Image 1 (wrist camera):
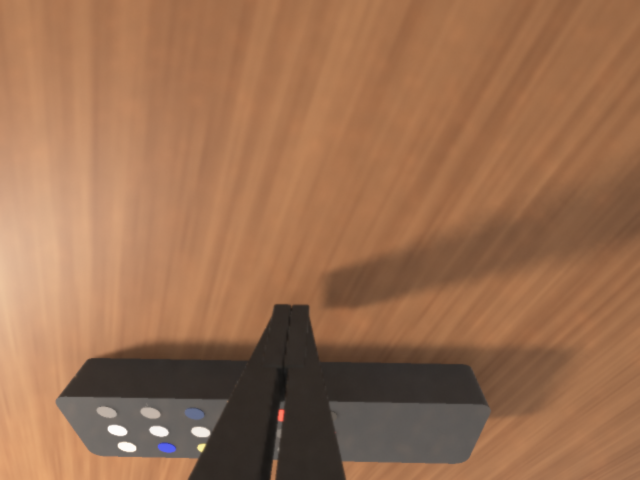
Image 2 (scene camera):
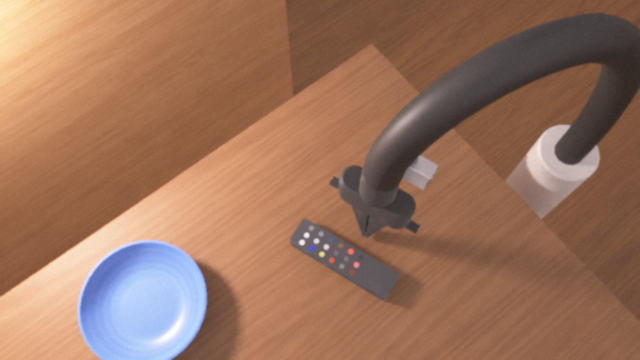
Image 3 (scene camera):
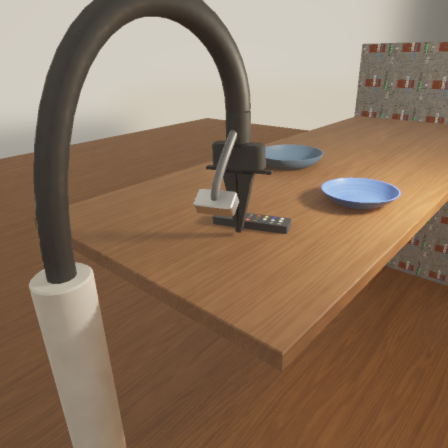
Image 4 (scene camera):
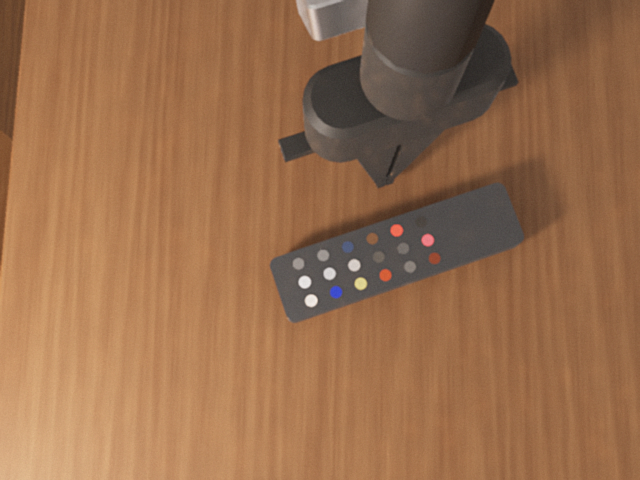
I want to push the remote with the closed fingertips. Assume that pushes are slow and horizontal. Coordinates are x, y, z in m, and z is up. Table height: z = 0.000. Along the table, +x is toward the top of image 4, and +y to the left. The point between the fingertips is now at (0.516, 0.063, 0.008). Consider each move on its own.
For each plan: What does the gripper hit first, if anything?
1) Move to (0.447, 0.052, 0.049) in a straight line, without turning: Nothing
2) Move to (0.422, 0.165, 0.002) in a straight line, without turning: The remote
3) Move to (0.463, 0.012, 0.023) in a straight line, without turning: The remote
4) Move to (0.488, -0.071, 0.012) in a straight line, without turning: The remote
